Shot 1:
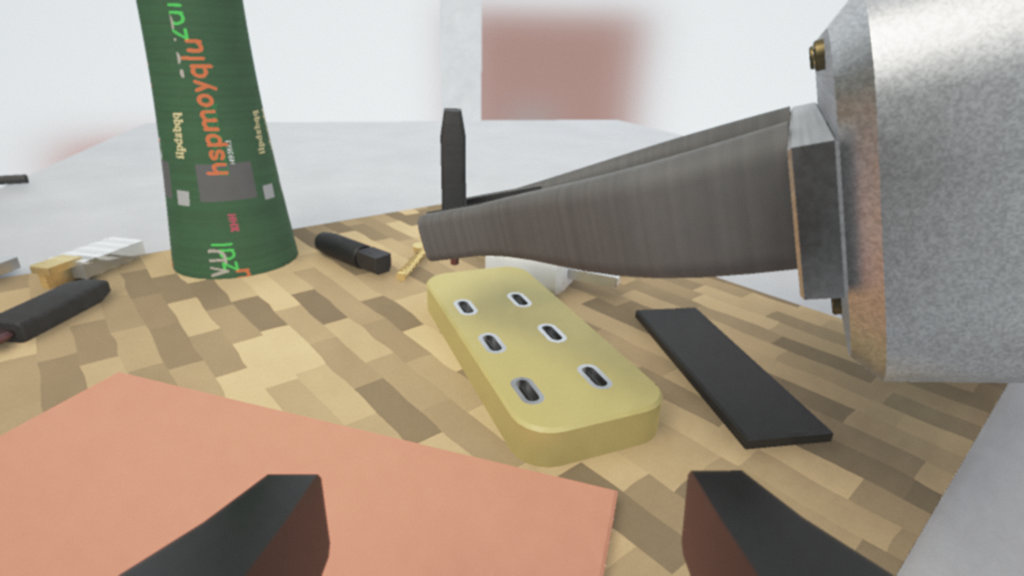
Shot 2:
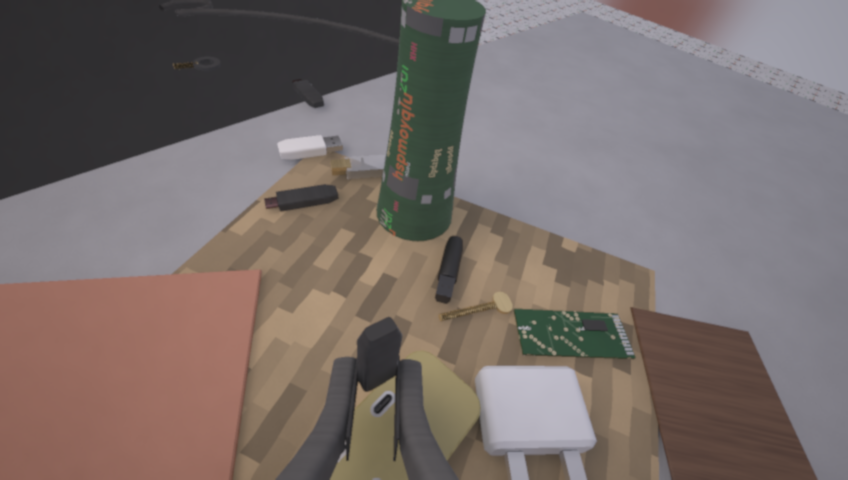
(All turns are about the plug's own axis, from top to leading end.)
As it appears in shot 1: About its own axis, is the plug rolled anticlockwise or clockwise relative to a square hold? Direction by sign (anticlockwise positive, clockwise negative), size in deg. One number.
32

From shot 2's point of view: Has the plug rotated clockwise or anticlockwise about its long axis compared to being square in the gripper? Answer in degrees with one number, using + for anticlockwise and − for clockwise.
32
